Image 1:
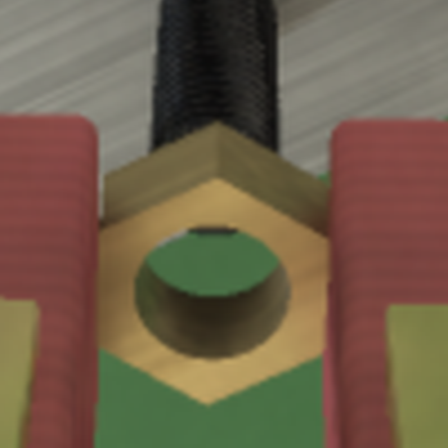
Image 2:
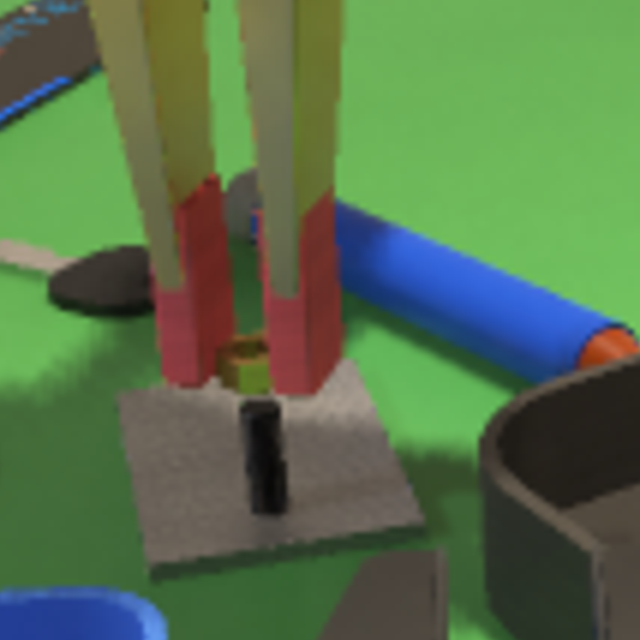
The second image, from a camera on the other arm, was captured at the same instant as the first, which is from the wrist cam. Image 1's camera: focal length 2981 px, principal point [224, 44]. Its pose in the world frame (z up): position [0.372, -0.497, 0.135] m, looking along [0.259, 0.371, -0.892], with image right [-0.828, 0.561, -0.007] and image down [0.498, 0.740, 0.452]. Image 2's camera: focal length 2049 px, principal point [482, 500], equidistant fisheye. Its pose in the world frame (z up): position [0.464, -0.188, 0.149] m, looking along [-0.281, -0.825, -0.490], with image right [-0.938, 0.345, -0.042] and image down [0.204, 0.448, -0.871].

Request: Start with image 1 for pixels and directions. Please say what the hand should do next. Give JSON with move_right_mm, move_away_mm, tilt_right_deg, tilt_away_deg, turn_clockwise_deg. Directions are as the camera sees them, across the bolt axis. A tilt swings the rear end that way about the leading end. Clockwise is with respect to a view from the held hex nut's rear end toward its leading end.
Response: {"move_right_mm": 0.0, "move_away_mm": -0.2, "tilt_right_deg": 0, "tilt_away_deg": 0, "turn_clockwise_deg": 0}
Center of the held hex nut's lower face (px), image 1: [213, 231]
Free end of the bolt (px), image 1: [213, 182]
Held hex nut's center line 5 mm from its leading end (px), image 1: [212, 292]
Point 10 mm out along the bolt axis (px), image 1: [211, 301]
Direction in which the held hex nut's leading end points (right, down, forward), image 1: [0.00, -0.45, 0.89]
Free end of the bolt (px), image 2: [259, 405]
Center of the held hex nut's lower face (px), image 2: [256, 380]
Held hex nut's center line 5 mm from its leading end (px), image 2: [253, 348]
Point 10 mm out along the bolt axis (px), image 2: [253, 341]
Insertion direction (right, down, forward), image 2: [0.04, 0.87, 0.49]
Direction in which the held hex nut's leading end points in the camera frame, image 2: [0.04, 0.87, 0.49]
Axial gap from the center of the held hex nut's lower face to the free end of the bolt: 4.0 mm
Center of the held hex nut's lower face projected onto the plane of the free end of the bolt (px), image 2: [259, 406]
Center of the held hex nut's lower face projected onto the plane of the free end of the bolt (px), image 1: [213, 185]
